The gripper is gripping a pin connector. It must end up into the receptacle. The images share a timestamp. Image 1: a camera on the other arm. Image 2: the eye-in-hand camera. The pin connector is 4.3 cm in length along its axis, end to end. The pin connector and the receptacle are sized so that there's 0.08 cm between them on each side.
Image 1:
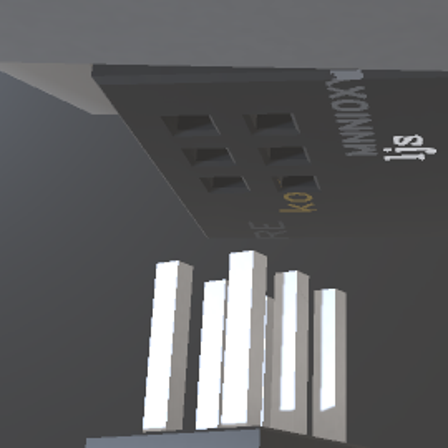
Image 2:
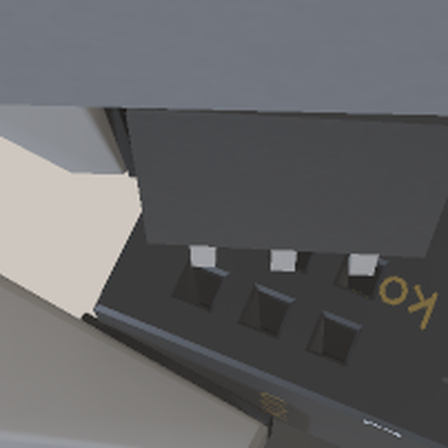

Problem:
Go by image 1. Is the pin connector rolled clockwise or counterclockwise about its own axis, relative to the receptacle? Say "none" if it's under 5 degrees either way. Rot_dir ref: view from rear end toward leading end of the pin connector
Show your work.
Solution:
Across its leading end, its midline runs from (211, 284) to (303, 273)
Matched to the receptacle, that would run from (204, 280) to (309, 277)
So it's rolled about 20° counterclockwise
Answer: counterclockwise
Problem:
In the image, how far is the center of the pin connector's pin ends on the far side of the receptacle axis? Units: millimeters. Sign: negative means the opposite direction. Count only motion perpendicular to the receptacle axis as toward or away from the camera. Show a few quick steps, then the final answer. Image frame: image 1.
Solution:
Image 1: leading end at (256, 279), receptacle at (247, 157)
Image 2: leading end at (284, 223), receptacle at (280, 279)
Let g be the gap along the axis, d the offset away from image 1's camera, and s the offset to the right in image 1
s ≈ 1.9 mm
In image 1 it looks 11.8 mm out along the axis: 0.93 g + 0.38 d = 11.8
In image 2 it looks 0.7 mm across the axis (right is positive): 0.79 d + 0.61 s = 0.7
Solving: g = 12.9 mm, d = -0.6 mm
Answer: -0.6
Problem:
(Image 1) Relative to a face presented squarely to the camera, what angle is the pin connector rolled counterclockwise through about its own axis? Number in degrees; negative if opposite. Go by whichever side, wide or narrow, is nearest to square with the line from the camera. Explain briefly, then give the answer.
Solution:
Across its leading end, its midline runs from (211, 284) to (303, 273)
Square to the camera, that would run from (202, 277) to (309, 280)
So it's rolled about 31° counterclockwise
Answer: 31
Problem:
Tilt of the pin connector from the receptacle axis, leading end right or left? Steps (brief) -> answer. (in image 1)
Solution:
Leading end at (256, 279)
10 mm back along its center line: (252, 385)
If it were straight, that would be at (248, 385)
The difference has a component of 3.6 px right
At about 10.76 px/mm, that's 3.6 / 10.76 = 0.3 mm
Its rear end leans asin(0.3 / 10) = 2° that way, so its leading end points left
Answer: left
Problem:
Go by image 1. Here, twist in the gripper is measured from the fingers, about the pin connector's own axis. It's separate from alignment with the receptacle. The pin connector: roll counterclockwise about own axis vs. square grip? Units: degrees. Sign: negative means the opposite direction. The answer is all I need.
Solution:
0
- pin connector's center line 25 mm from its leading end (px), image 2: (294, 120)
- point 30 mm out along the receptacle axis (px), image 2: (275, 176)
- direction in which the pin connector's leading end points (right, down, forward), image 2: [-0.05, 0.45, 0.89]
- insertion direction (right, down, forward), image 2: [0.00, 0.44, 0.90]
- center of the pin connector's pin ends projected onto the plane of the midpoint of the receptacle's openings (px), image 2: (286, 263)
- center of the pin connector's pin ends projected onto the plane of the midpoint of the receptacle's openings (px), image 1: (265, 156)
